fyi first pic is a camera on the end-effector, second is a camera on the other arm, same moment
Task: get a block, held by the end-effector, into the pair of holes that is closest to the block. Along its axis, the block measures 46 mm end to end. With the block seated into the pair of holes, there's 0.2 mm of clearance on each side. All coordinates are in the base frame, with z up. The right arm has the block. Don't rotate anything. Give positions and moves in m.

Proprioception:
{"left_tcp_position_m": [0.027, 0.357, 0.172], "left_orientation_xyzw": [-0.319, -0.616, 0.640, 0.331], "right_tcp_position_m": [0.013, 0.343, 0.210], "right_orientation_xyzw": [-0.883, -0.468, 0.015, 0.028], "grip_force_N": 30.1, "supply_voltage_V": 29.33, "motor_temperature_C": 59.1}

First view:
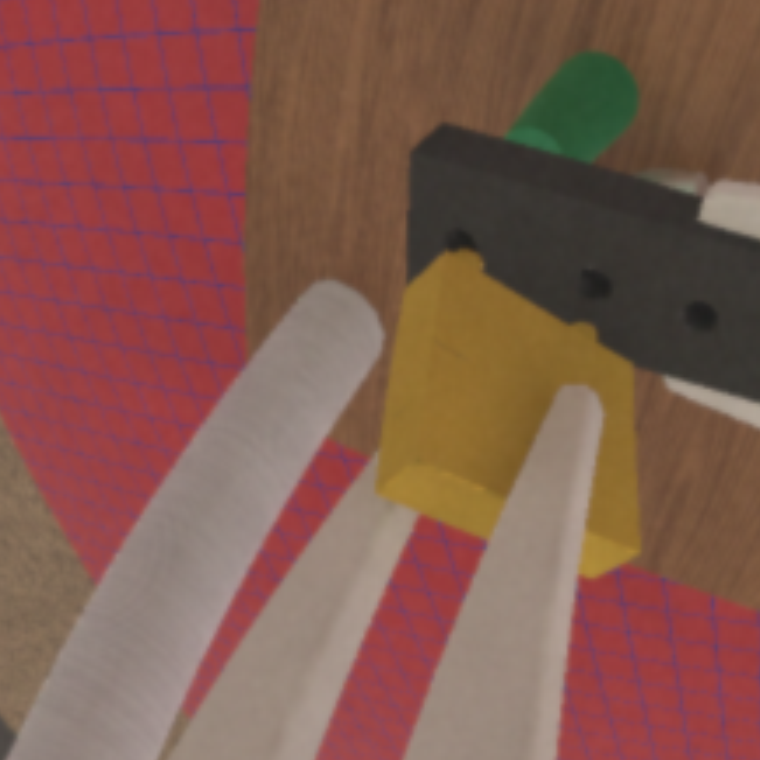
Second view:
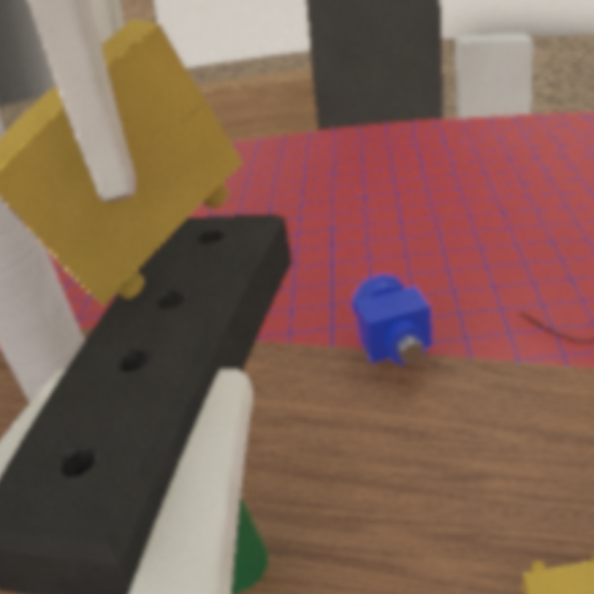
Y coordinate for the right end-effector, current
0.343 m
